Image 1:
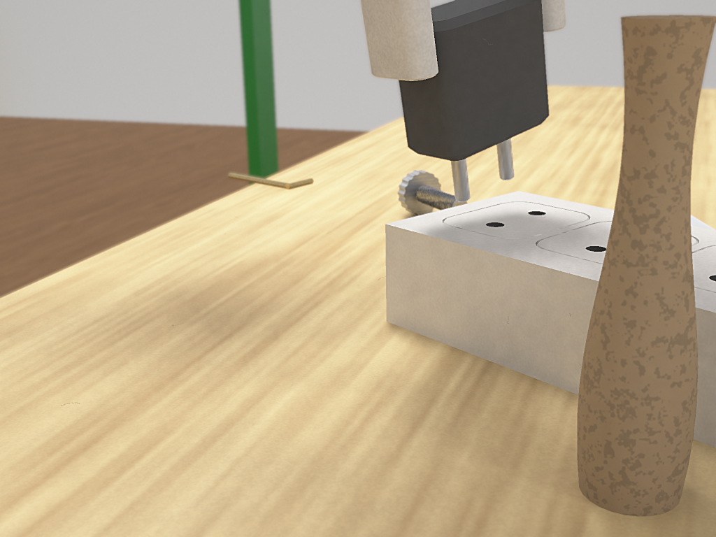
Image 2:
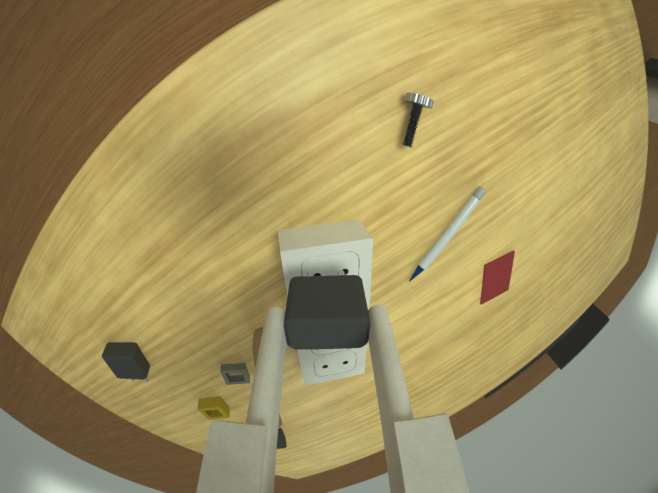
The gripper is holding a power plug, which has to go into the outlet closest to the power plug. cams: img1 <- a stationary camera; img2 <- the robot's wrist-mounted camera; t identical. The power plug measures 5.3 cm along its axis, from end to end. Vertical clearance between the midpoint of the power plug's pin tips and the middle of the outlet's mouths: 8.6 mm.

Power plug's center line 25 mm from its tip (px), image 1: (476, 106)

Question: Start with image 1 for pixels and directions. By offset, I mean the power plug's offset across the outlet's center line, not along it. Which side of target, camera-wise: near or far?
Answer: Far.

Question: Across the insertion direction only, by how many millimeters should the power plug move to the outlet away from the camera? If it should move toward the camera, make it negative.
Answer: -1 mm

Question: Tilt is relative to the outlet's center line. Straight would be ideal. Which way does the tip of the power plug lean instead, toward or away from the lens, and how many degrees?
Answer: Away from the lens, 8°
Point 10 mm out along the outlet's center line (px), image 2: (334, 282)
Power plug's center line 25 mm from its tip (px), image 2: (326, 299)
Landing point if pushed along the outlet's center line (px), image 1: (484, 217)

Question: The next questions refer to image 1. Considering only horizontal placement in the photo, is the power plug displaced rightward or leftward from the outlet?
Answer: It's displaced leftward.
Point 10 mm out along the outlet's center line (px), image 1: (517, 185)
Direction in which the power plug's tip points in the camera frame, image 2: [-0.02, -0.51, 0.86]

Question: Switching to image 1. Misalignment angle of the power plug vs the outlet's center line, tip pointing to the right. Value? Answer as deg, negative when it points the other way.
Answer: +7

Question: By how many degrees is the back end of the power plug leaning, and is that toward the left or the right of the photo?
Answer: 7°, toward the left.
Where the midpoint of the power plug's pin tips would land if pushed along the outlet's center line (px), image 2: (323, 265)
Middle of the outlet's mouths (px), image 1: (516, 218)
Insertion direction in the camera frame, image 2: [-0.21, -0.49, 0.85]
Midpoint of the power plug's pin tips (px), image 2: (325, 272)
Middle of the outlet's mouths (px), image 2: (331, 274)
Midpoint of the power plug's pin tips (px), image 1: (485, 189)
